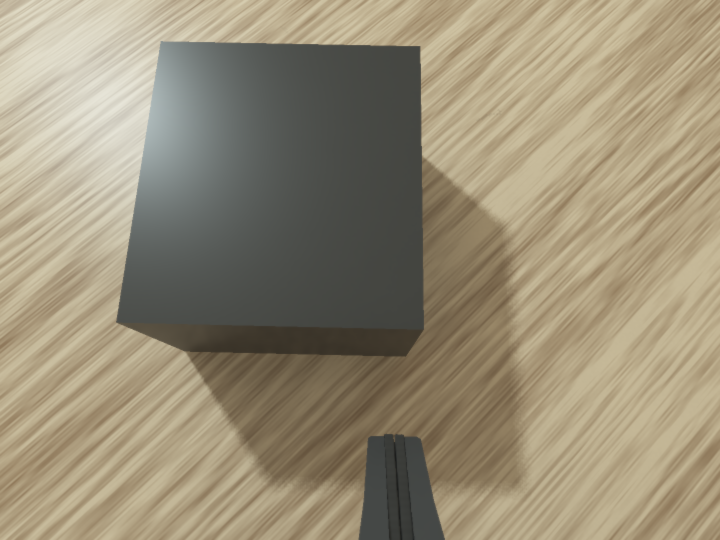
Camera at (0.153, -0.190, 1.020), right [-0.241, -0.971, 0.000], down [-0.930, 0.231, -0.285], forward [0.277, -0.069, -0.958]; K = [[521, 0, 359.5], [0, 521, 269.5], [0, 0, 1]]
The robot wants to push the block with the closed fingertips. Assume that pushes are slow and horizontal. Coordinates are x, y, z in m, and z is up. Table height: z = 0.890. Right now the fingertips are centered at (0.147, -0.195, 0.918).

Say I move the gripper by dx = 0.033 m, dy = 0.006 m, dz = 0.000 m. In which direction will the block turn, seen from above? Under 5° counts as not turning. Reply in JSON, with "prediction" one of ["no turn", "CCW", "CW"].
{"prediction": "no turn"}
